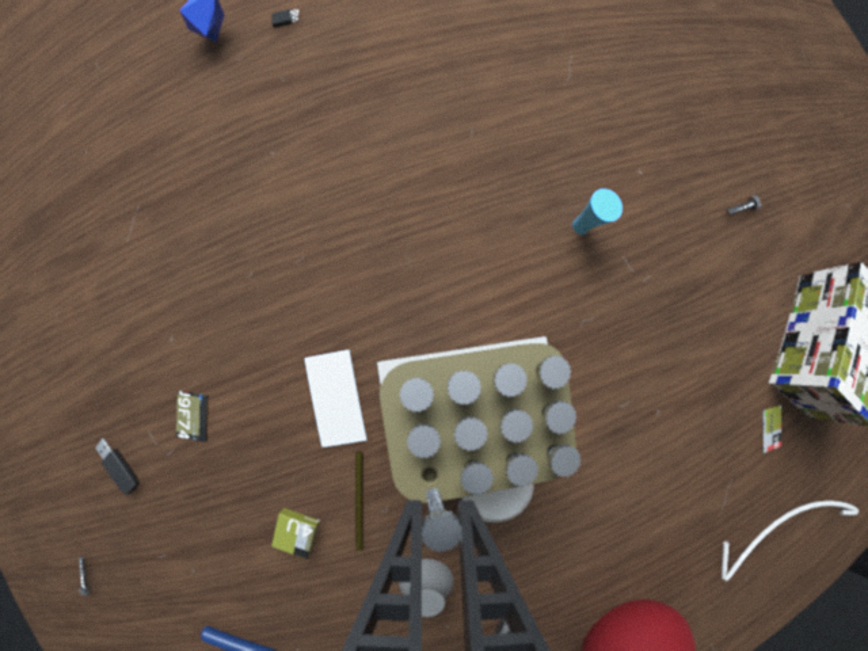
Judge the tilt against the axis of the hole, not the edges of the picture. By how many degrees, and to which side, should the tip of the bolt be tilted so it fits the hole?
2° to the right
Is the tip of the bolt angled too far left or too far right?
Too far left
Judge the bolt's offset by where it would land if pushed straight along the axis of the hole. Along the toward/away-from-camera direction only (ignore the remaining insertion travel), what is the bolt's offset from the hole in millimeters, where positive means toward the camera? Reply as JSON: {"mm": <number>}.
{"mm": -4.1}
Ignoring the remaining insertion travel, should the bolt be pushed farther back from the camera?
No.
